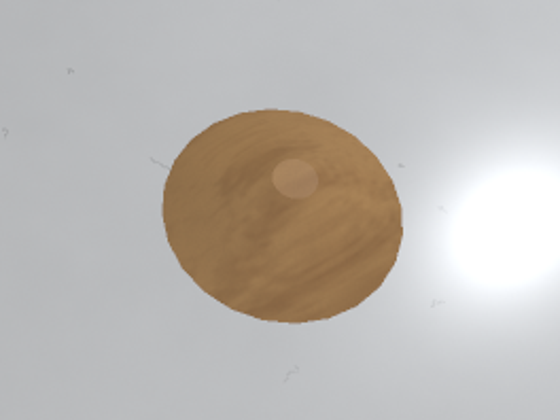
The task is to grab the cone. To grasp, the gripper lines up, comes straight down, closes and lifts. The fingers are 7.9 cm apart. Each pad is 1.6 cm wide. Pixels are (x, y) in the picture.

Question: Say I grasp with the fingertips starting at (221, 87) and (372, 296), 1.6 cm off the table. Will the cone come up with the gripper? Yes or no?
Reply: No
